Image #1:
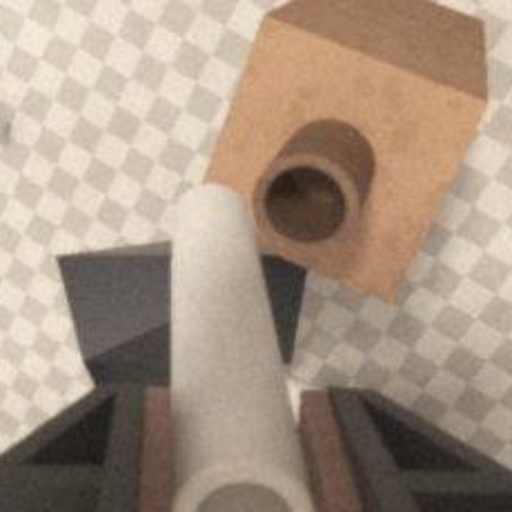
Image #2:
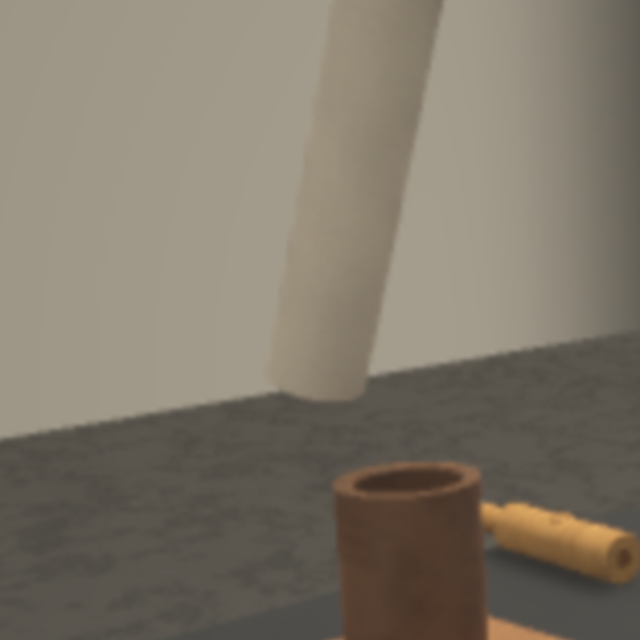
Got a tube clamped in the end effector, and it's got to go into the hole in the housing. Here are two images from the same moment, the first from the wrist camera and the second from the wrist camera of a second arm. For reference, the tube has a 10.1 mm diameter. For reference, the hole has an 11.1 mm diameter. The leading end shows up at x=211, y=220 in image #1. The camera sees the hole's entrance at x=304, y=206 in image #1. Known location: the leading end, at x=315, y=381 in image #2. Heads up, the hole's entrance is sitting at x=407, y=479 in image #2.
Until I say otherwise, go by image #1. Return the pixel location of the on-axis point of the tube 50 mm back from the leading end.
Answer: x=235, y=451
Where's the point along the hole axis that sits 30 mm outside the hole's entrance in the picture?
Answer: x=255, y=292
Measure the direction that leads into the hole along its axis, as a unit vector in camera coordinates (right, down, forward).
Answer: [0.31, -0.28, 0.91]
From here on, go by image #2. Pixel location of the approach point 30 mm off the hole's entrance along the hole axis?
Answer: x=390, y=183
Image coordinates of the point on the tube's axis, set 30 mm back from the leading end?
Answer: x=369, y=100
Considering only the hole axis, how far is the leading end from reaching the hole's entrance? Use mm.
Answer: 9.6 mm
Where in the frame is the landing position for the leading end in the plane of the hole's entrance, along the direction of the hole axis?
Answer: x=321, y=471
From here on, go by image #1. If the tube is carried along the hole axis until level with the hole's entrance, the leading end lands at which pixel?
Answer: x=229, y=198
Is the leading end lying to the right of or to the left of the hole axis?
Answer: Left
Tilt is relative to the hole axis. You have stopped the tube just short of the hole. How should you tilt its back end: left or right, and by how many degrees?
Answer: Left, 18°
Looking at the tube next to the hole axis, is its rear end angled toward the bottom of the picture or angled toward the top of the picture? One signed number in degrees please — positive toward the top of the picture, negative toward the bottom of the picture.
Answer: -1
